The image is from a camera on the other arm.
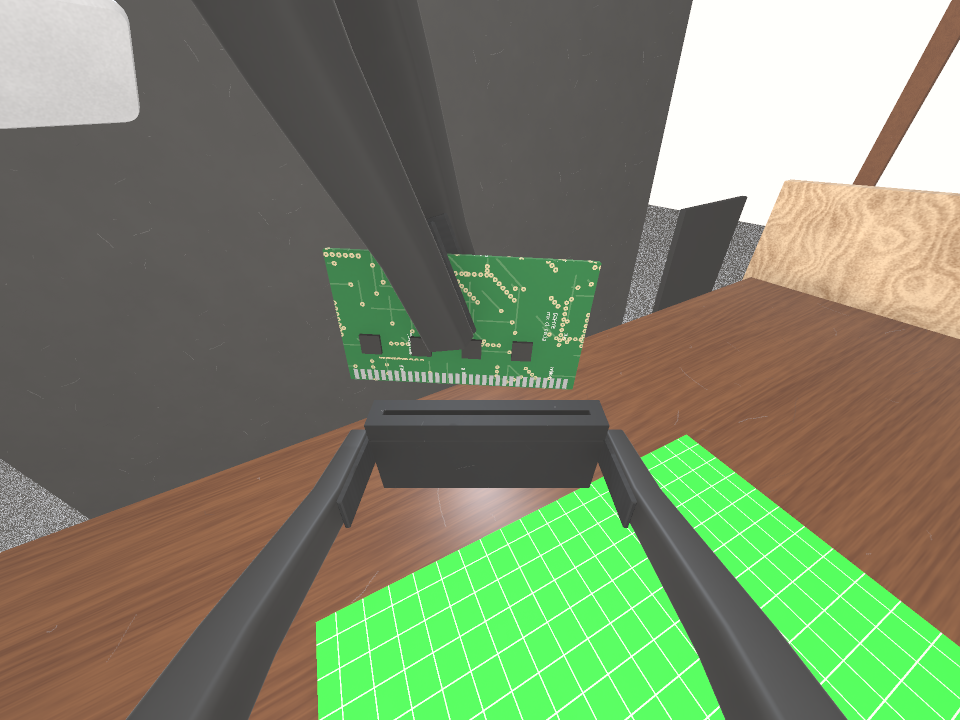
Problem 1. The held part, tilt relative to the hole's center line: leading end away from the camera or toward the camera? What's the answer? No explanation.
toward
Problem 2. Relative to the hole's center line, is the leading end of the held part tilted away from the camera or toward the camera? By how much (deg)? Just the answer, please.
toward, 4°
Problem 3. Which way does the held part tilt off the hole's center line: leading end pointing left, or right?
left
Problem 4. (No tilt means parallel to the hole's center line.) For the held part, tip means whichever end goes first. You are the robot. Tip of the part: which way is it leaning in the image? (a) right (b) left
b
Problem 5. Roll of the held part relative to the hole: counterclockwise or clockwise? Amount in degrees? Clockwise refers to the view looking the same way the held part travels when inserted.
clockwise, 1°
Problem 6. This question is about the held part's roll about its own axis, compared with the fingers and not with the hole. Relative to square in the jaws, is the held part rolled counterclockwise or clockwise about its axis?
counterclockwise
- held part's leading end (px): (462, 383)
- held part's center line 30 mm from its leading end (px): (462, 287)
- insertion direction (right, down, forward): [0.00, 0.81, 0.59]
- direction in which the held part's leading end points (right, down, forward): [-0.04, 0.84, 0.53]
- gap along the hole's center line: 12.4 mm
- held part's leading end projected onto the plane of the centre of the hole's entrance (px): (463, 412)
